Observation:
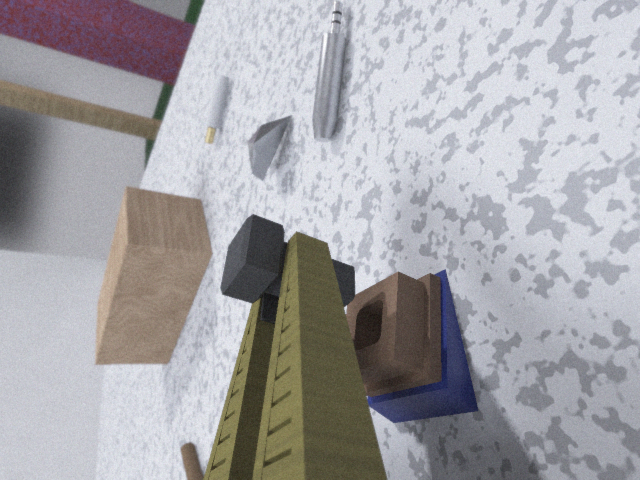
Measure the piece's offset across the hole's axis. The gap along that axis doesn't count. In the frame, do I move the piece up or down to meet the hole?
down
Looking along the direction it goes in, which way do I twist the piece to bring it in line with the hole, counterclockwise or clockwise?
Twist it 9° clockwise.
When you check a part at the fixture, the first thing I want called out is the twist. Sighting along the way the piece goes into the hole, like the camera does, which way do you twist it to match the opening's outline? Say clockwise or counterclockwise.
clockwise
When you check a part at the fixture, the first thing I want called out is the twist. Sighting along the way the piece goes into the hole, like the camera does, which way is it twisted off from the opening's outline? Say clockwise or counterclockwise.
counterclockwise
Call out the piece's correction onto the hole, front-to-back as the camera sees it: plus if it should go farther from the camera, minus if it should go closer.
-2.7 mm
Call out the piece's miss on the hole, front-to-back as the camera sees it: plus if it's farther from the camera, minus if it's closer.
+2.7 mm
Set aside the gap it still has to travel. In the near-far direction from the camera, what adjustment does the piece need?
Move it nearer the camera.
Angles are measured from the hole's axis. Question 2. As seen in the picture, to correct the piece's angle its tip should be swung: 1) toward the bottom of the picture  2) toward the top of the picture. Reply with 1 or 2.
1
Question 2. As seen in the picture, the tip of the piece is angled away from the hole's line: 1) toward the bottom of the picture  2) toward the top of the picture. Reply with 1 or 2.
2
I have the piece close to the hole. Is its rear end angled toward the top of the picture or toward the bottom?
Bottom
